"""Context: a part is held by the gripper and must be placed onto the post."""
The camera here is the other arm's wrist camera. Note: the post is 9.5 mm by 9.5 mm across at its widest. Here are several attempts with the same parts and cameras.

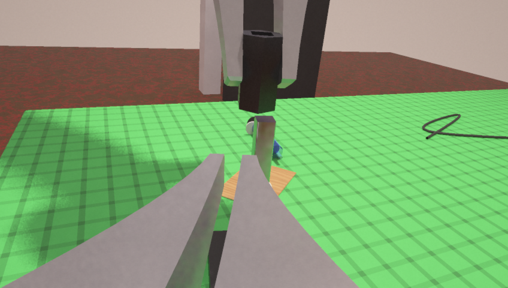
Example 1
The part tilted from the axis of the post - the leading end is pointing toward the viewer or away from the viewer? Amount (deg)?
away, 3 degrees
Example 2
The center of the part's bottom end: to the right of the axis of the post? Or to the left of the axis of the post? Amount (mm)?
left, 5 mm
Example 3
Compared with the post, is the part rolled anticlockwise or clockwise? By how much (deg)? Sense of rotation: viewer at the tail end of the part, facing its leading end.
clockwise, 4 degrees
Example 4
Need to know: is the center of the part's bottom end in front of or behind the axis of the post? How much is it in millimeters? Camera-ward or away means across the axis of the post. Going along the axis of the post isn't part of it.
behind, 3 mm
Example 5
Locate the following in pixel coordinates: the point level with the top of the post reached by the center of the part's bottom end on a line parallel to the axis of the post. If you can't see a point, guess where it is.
[255, 116]
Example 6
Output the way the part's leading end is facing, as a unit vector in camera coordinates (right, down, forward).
[-0.08, 0.89, 0.45]

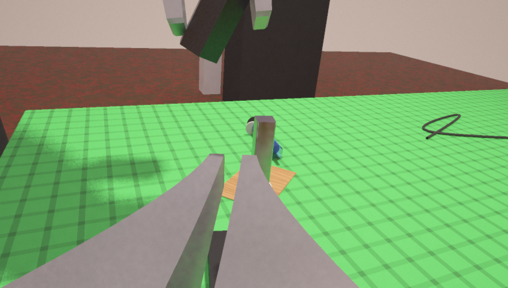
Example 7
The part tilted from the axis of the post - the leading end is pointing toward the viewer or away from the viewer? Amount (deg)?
toward, 2 degrees
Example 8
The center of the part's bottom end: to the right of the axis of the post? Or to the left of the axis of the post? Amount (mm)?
left, 33 mm
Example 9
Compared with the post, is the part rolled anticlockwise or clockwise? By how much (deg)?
anticlockwise, 1 degree
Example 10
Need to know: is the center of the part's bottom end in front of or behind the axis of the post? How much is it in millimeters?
in front, 3 mm
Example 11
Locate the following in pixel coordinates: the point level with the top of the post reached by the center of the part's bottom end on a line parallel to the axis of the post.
[197, 116]
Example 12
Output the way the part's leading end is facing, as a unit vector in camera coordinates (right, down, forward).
[-0.50, 0.81, 0.31]

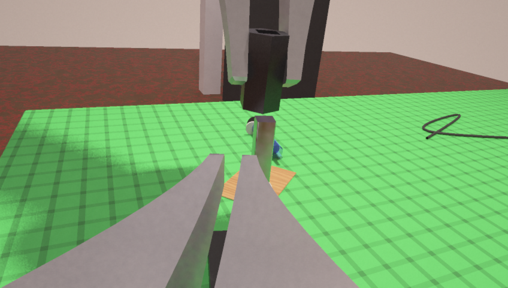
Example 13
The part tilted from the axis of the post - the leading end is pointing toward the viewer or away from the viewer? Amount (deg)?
away, 3 degrees
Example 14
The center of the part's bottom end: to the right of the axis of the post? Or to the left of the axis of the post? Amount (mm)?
left, 4 mm
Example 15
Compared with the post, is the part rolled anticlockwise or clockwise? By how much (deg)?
0 degrees
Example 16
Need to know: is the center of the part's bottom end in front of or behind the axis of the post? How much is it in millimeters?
in front, 1 mm
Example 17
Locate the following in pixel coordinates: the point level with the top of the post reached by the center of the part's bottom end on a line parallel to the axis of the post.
[258, 118]
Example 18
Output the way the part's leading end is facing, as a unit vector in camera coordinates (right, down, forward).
[-0.10, 0.89, 0.45]

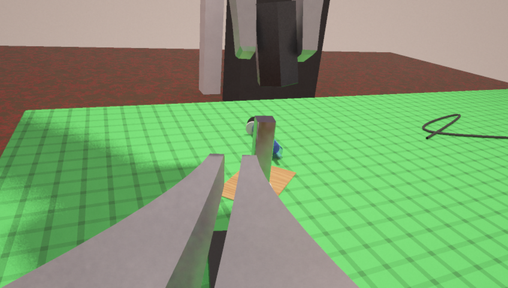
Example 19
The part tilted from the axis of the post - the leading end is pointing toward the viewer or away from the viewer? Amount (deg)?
toward, 2 degrees
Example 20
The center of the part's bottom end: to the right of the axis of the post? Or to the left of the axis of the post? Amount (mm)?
right, 4 mm
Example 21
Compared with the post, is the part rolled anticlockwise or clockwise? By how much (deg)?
clockwise, 4 degrees
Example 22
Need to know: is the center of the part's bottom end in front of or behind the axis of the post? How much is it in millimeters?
in front, 1 mm
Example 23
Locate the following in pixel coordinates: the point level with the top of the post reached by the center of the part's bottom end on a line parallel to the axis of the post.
[273, 120]
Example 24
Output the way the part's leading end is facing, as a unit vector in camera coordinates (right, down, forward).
[0.08, 0.93, 0.37]

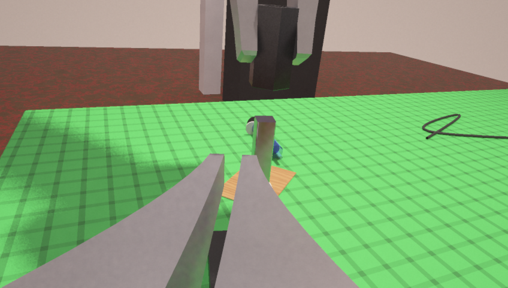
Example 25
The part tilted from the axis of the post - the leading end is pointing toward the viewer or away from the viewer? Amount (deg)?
0 degrees
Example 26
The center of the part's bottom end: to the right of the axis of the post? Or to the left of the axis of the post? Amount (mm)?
0 mm
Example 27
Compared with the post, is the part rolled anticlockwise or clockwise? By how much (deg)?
0 degrees
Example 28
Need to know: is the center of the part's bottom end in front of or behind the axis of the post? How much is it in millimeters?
0 mm
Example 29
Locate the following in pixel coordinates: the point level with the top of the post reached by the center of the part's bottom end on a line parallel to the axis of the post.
[265, 118]
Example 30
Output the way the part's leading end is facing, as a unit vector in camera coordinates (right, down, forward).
[-0.08, 0.91, 0.41]

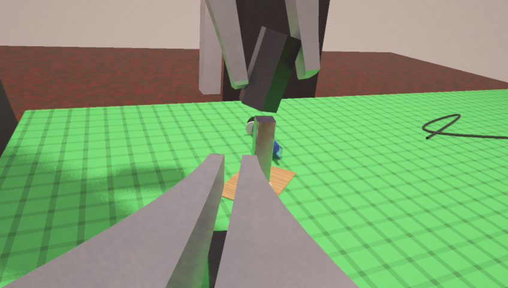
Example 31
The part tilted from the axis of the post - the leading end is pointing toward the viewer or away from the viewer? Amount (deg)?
toward, 5 degrees
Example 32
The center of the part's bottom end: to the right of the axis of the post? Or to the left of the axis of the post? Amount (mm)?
left, 5 mm
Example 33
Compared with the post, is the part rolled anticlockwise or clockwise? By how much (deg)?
0 degrees
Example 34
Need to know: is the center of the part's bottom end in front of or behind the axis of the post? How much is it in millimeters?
in front, 2 mm
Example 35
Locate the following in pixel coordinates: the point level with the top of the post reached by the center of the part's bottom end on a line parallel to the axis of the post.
[256, 119]
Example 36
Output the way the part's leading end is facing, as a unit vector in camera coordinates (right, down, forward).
[-0.32, 0.89, 0.32]

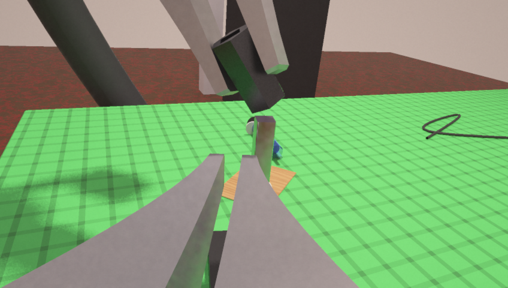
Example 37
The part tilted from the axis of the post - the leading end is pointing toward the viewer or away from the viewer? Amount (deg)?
away, 8 degrees
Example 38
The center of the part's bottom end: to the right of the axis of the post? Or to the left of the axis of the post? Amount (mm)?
0 mm
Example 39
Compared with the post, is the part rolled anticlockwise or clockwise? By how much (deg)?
clockwise, 6 degrees
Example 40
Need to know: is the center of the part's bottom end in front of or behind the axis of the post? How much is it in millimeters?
in front, 2 mm
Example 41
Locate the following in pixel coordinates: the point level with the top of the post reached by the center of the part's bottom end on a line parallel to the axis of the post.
[265, 119]
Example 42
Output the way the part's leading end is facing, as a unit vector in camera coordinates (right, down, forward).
[0.49, 0.76, 0.43]
